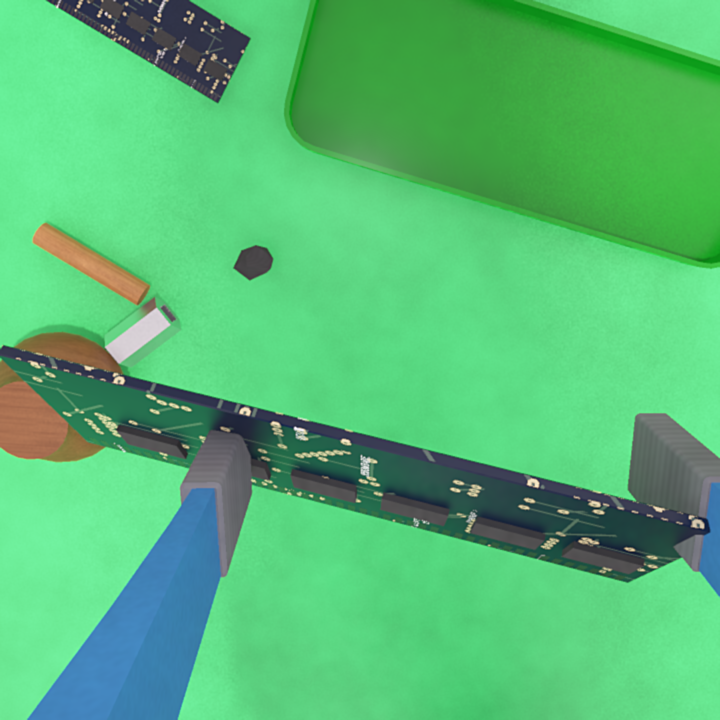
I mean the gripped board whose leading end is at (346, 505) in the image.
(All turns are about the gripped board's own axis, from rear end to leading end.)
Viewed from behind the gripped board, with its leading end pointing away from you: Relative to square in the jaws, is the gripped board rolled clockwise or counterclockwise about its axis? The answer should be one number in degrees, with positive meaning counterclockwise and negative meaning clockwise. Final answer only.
-15.3
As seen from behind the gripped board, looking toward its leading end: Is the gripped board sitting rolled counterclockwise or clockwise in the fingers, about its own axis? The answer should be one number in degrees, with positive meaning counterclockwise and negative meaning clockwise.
-15.3
